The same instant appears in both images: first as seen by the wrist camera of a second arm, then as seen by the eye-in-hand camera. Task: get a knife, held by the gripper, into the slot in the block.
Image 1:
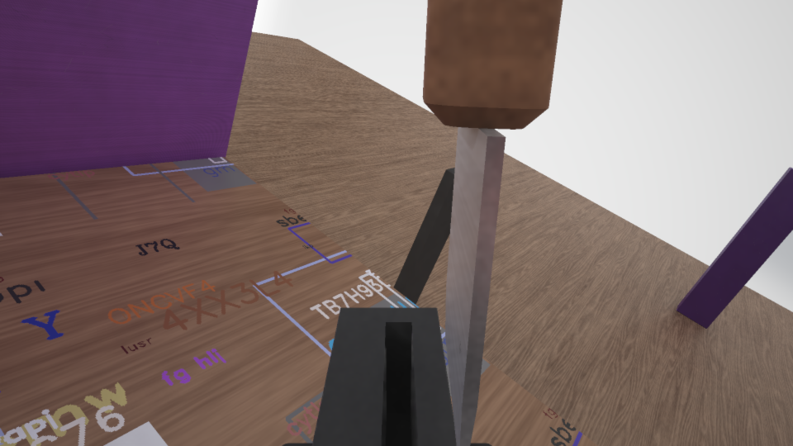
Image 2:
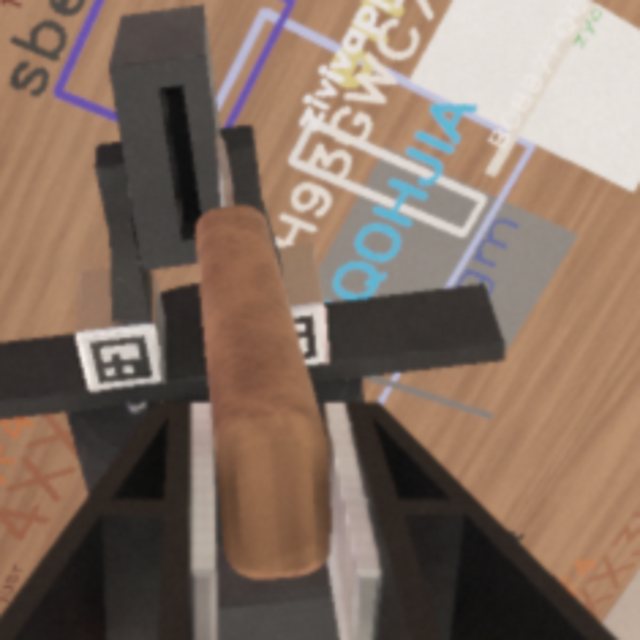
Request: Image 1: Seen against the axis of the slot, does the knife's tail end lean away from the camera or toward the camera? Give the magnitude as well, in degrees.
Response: away, 4 deg
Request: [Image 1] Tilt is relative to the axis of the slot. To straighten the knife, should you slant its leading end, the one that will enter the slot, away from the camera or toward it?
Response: away
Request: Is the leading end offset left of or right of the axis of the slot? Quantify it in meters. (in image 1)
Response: right, 0.007 m
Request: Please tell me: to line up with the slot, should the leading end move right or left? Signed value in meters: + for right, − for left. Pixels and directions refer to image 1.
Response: -0.007
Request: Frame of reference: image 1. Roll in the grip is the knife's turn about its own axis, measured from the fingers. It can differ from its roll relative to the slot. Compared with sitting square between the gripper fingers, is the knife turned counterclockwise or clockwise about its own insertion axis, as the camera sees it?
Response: Counterclockwise
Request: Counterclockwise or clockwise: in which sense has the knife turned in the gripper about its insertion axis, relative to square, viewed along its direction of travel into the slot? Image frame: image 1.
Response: Counterclockwise
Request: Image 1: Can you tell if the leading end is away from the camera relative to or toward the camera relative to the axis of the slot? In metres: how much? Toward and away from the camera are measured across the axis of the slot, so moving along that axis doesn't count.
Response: toward, 0.006 m
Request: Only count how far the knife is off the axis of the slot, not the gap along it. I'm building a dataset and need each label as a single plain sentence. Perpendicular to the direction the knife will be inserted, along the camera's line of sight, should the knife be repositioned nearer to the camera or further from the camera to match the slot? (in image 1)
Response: It should be repositioned further from the camera.
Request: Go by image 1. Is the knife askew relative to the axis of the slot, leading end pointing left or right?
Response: left
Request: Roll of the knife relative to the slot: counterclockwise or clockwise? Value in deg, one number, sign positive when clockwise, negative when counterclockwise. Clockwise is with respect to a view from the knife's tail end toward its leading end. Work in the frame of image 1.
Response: 3
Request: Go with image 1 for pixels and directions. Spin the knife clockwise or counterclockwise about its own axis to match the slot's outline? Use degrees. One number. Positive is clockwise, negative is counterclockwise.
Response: -3
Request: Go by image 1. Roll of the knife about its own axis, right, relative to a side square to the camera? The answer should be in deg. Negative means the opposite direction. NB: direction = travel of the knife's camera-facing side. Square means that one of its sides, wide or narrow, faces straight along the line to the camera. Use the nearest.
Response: 7
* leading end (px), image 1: (453, 388)
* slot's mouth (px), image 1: (399, 380)
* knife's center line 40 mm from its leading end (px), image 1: (481, 61)
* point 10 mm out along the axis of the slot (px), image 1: (399, 321)
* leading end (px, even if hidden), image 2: (223, 202)
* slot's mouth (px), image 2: (182, 165)
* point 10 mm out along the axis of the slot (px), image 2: (181, 182)
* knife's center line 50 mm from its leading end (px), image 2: (239, 294)
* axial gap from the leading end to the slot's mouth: 0.004 m
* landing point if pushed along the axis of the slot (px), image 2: (223, 194)
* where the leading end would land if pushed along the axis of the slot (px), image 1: (452, 415)
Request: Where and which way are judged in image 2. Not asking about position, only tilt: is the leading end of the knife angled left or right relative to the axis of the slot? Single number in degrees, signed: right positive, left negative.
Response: -2
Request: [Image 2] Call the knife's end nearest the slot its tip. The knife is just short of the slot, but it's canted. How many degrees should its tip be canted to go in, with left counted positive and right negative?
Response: -2°
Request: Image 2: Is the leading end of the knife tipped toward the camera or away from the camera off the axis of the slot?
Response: away
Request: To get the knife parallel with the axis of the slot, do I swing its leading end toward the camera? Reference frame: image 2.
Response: yes
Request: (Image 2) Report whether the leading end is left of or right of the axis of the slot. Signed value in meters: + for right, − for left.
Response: 0.008
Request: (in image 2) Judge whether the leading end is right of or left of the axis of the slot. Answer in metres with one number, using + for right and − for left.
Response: 0.008
